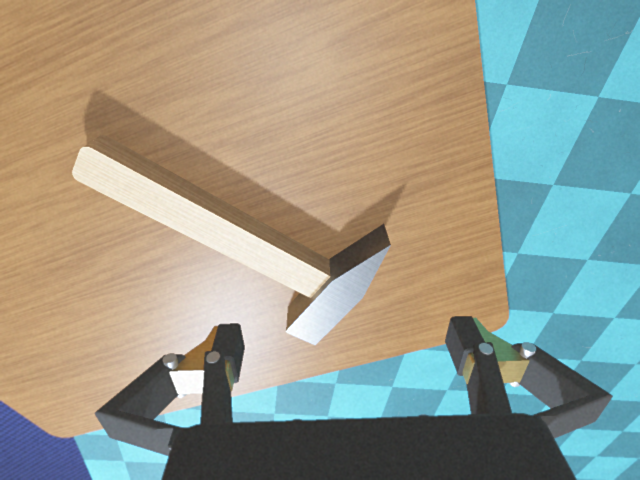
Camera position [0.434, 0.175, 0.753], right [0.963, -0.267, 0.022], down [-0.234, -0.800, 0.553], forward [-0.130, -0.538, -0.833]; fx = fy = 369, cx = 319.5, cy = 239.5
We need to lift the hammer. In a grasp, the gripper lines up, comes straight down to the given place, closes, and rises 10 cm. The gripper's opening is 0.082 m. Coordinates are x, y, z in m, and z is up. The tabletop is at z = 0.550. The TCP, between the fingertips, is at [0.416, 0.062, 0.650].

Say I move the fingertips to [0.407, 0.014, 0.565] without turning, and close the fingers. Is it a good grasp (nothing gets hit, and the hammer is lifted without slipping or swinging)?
Yes

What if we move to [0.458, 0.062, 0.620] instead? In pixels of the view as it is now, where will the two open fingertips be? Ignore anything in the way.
[340, 266] and [520, 260]

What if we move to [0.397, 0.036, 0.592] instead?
[246, 294] and [388, 289]

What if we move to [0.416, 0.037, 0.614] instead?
[272, 314] and [429, 309]

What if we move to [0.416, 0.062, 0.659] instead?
[239, 353] and [454, 346]

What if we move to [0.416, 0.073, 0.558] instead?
[259, 205] and [398, 201]

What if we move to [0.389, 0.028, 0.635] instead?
[223, 368] and [389, 363]

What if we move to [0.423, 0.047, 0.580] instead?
[283, 256] and [424, 252]

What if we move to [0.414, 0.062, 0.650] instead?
[239, 336] and [443, 329]
